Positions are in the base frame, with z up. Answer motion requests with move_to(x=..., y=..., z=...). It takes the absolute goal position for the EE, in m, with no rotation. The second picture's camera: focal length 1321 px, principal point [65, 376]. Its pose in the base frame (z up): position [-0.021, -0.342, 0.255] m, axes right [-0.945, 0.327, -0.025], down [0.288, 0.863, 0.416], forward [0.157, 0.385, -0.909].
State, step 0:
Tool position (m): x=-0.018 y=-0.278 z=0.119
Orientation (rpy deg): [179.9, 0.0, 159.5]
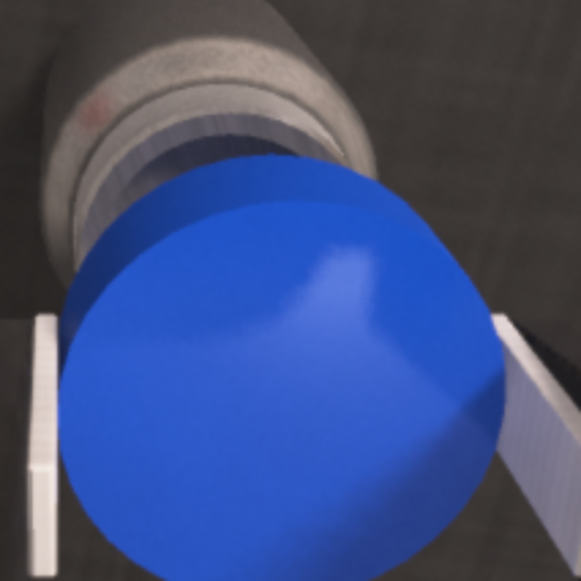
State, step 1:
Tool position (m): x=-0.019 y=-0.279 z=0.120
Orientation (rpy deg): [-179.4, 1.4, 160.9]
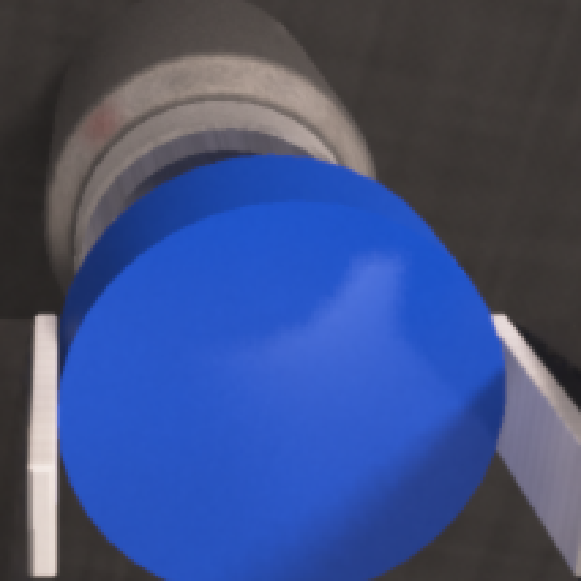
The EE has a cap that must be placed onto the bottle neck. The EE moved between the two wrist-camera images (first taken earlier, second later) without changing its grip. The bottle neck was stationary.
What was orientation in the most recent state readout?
[-179.4, 1.4, 160.9]

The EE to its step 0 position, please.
move_to(x=-0.018, y=-0.278, z=0.119)
